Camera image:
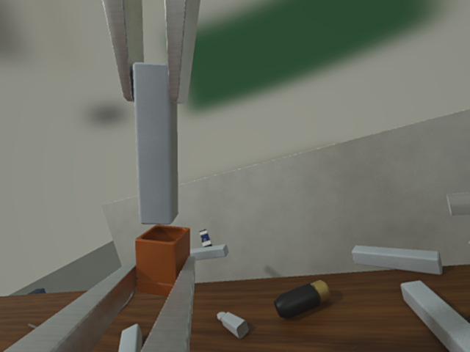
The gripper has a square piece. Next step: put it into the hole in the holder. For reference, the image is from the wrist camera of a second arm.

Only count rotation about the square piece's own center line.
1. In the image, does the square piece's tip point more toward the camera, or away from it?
away
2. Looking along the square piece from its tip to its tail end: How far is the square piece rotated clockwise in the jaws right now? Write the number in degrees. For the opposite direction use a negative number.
11
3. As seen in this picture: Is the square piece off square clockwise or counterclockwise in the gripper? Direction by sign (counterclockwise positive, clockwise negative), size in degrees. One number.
11
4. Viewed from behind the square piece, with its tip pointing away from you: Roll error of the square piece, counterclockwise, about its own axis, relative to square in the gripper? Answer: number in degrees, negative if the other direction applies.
11
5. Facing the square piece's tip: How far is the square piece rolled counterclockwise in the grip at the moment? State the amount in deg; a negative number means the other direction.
-11
